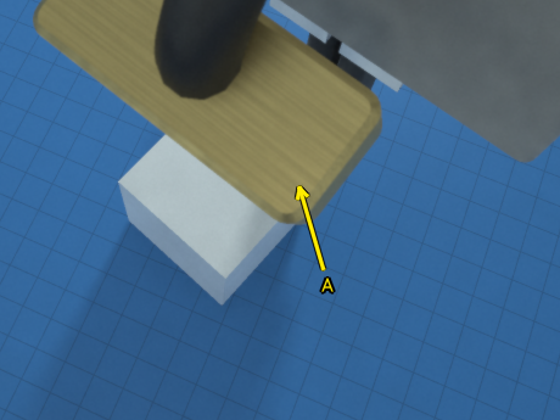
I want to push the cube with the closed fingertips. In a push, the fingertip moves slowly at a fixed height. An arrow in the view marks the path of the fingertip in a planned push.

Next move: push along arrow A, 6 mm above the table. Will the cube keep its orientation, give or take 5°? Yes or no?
No
